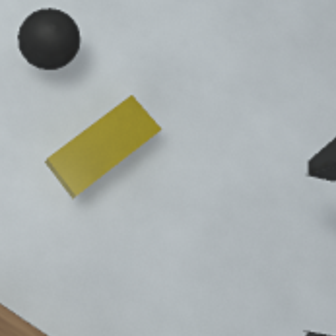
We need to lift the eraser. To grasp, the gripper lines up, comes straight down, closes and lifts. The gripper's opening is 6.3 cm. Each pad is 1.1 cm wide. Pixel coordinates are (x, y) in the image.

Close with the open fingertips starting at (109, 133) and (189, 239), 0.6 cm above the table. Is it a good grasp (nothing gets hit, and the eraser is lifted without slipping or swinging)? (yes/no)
no
